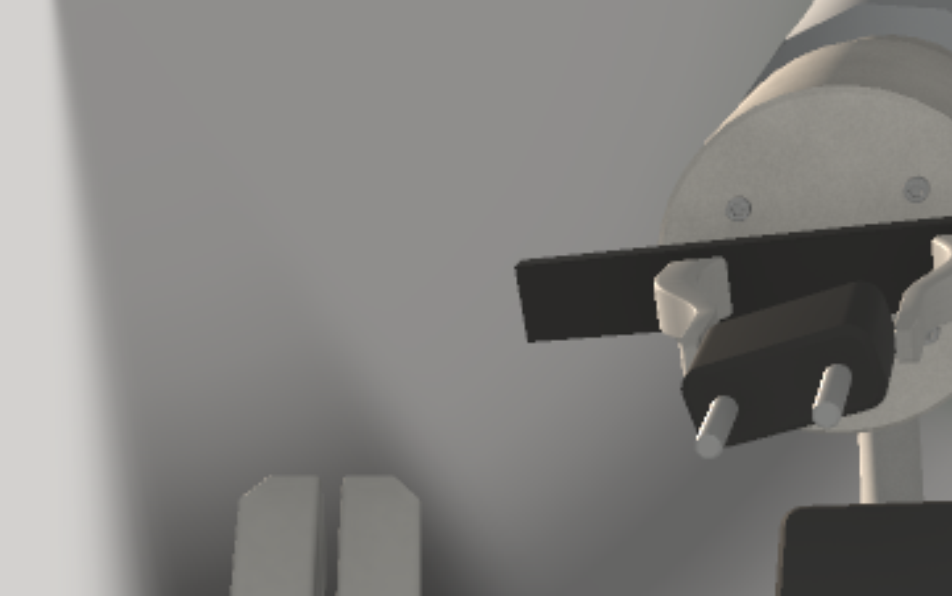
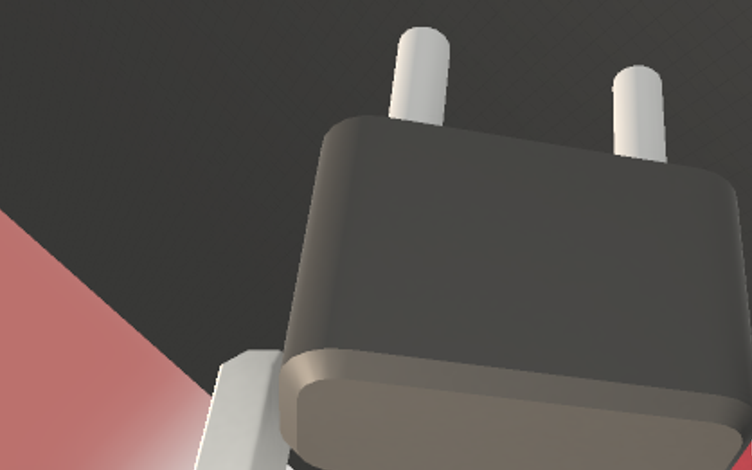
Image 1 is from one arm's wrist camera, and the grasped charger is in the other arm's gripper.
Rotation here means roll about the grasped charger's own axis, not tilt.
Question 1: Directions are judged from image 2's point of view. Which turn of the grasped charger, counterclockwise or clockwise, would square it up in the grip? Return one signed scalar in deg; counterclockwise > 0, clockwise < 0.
12.8

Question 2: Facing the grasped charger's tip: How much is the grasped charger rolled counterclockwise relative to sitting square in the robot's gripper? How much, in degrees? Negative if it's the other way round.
12.8

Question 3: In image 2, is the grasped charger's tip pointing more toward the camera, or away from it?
Away

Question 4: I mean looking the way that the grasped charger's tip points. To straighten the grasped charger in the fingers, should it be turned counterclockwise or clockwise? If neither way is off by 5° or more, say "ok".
Counterclockwise
